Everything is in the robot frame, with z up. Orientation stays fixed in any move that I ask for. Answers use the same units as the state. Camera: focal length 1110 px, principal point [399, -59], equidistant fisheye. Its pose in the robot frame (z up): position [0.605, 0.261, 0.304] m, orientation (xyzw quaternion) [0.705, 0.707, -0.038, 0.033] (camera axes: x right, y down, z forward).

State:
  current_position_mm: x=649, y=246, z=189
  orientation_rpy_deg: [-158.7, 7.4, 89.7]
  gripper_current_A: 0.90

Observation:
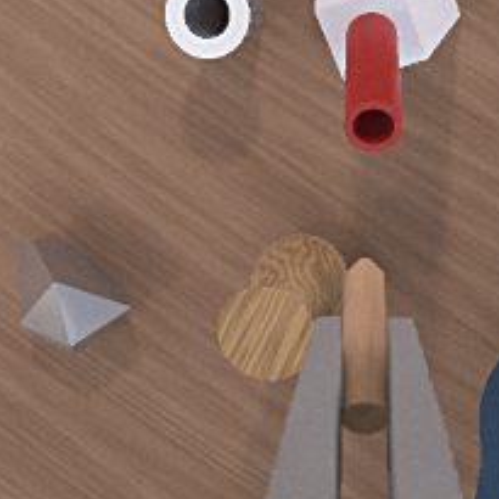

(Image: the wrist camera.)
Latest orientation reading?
[-158.7, 7.4, 89.7]
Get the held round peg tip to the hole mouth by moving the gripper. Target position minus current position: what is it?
x=-14, y=-1, z=-20
